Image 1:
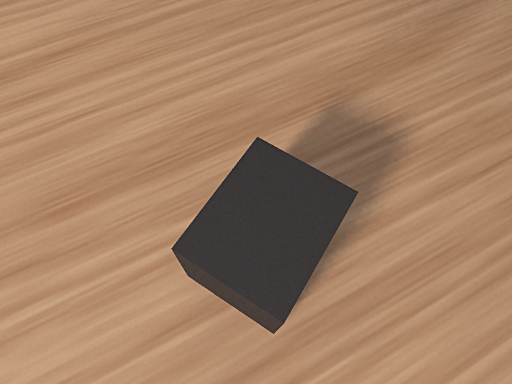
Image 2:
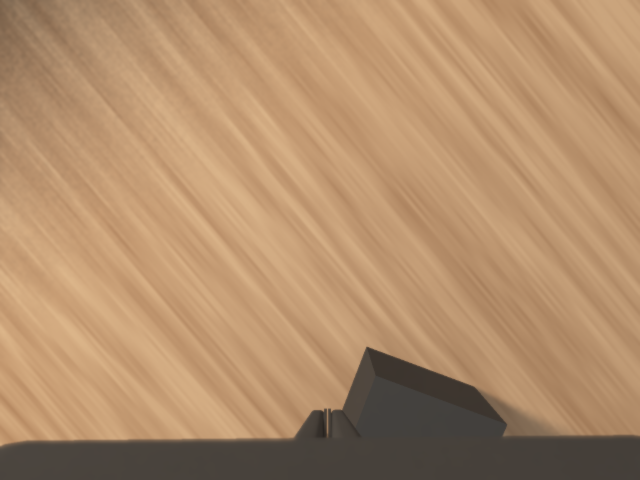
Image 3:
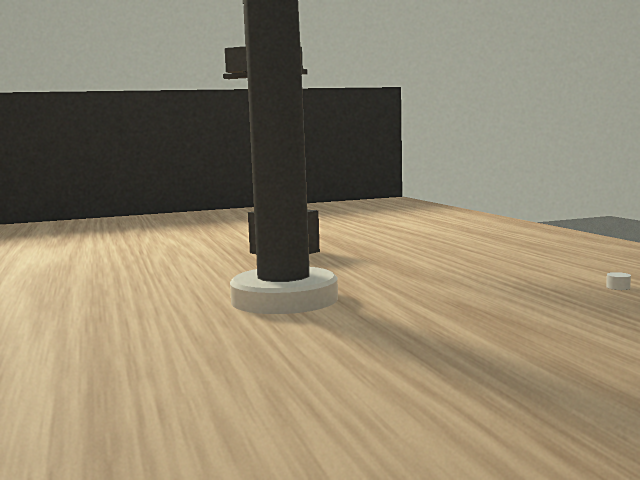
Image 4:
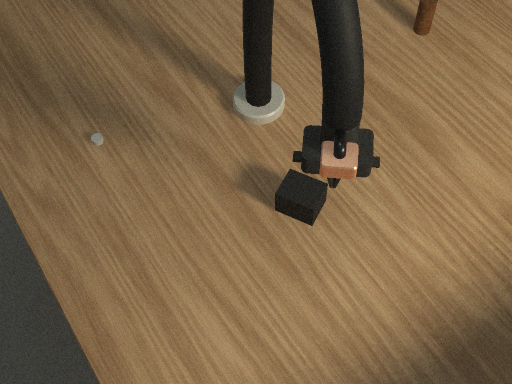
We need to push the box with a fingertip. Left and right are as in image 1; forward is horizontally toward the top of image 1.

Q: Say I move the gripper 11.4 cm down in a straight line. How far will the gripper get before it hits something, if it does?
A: All the way
